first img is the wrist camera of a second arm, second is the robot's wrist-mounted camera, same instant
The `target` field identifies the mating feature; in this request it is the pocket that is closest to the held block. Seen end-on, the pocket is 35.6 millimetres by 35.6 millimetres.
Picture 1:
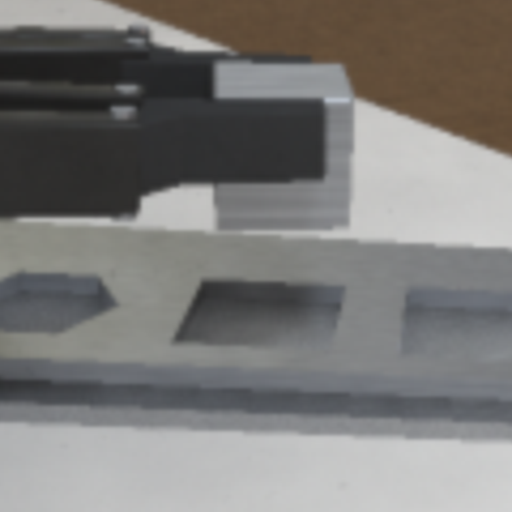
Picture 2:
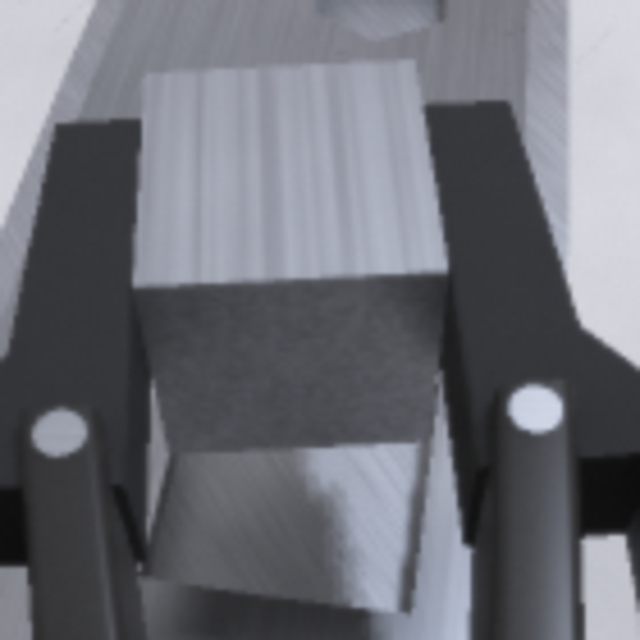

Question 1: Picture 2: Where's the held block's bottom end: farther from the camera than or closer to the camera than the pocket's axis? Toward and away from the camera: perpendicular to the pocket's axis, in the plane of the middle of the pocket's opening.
Farther

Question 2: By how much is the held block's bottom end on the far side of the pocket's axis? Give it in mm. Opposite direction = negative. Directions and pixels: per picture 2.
3.1

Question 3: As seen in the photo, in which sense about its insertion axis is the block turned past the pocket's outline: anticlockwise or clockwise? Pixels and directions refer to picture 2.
anticlockwise
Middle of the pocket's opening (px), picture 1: (263, 312)
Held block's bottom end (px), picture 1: (279, 206)
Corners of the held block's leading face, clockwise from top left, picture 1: (213, 185), (337, 184), (349, 229), (214, 231)
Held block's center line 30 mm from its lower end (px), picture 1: (282, 83)
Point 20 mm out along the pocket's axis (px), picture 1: (265, 235)
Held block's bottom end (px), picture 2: (294, 342)
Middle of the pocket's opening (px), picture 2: (295, 478)
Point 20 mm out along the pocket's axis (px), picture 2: (291, 398)
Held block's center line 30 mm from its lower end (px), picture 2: (285, 169)
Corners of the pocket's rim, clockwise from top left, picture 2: (193, 356), (439, 384), (411, 614), (138, 576)
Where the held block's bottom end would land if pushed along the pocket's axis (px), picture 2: (299, 458)
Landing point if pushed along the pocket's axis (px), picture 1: (277, 313)
